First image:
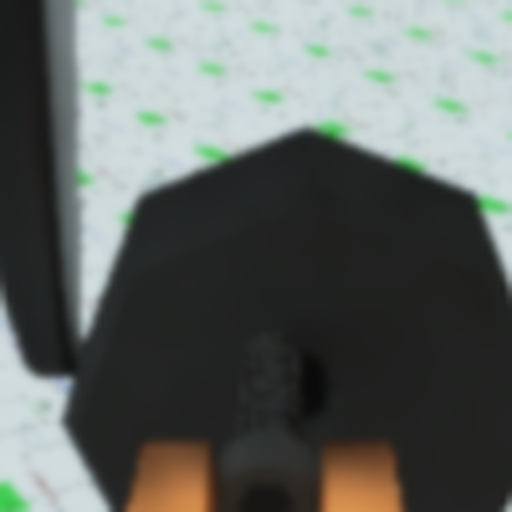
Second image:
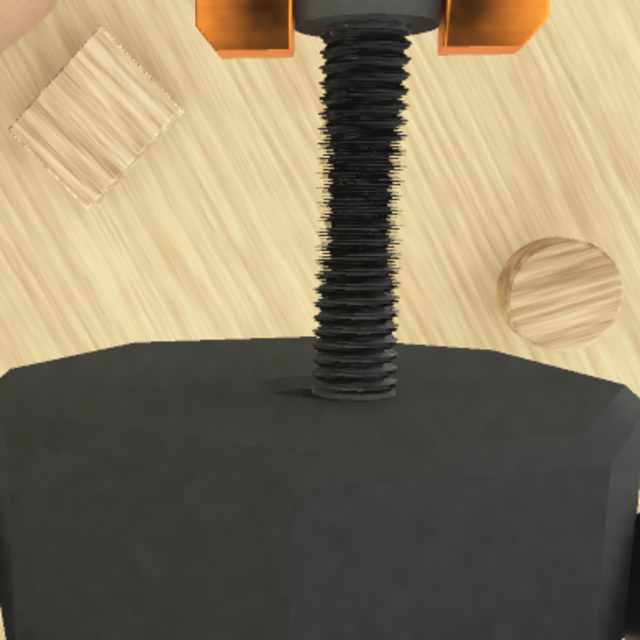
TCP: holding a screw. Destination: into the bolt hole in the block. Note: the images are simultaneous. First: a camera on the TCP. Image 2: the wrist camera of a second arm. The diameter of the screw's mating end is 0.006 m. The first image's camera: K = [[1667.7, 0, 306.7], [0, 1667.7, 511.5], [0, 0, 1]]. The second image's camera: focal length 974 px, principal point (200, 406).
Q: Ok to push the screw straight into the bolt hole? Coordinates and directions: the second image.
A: No. Move the screw 2.2 mm to the left and 3.5 mm further from the camera. Then guide it straight in.
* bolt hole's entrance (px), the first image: (294, 392)
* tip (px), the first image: (272, 361)
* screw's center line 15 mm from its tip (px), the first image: (270, 431)
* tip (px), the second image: (353, 394)
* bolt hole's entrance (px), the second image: (322, 386)
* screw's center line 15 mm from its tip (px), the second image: (361, 172)
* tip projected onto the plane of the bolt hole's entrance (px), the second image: (352, 396)
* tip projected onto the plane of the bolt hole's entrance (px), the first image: (272, 360)
